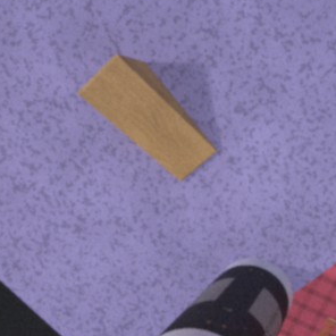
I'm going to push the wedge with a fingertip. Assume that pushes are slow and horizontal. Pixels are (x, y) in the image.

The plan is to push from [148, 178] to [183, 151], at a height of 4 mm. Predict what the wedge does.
It slides, and turns counterclockwise by about 30° (seen from above).
